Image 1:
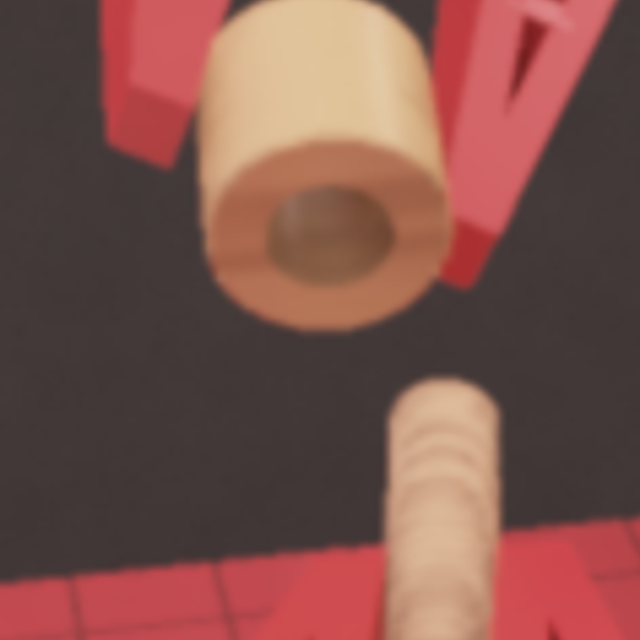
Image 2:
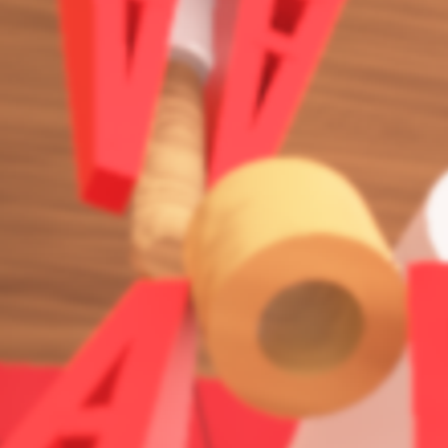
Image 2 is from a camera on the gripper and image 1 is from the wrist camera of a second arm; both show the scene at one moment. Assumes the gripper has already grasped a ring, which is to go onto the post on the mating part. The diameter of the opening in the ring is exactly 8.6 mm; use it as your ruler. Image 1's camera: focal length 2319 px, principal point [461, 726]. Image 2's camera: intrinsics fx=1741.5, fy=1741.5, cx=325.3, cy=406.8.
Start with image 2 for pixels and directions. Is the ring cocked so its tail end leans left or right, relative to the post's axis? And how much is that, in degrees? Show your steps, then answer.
Leading end at [277, 246]
10 mm back along its center line: [298, 297]
If it were straight, that would be at [283, 299]
The difference has a component of 15.4 px right
At about 12.32 px/mm, that's 15.4 / 12.32 = 1.2 mm
Its tail end leans asin(1.2 / 10) = 7° that way, so its leading end points left
Final answer: Right, 7°
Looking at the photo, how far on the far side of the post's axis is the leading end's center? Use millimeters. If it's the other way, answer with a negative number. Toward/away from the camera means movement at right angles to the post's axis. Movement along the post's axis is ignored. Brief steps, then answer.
Image 2: leading end at [277, 246], post at [168, 260]
Image 1: leading end at [329, 238], post at [444, 411]
Let g be the gap along the axis, d the offset away from image 2's camera, and s the offset to the right in image 2
s ≈ 9.7 mm
In image 2 it looks -1.4 mm out along the axis: 0.44 g + 0.9 d - 0.06 s = -1.4
In image 1 it looks 11.2 mm out along the axis: 0.65 g - 0.72 d + 0.23 s = 11.2
Solving: g = 8.3 mm, d = -5.0 mm
Final answer: -5.0
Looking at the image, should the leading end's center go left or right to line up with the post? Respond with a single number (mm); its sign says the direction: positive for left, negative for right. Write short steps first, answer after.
Leading end at [277, 246], post at [168, 260]
Gap along the axis ≈ 8.3 mm
Pushed straight on, it lands at [273, 206]
Its miss has a component of 106.7 px right
Scale that way ≈ 11.05 px/mm
Offset = 106.7 / 11.05 = 9.7 mm
Final answer: 9.7
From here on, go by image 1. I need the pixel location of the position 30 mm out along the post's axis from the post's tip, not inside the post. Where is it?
[448, 147]
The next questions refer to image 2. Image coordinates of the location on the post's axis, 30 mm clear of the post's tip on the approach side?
[165, 433]
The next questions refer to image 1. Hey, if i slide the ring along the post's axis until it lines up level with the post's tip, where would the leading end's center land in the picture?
[324, 317]
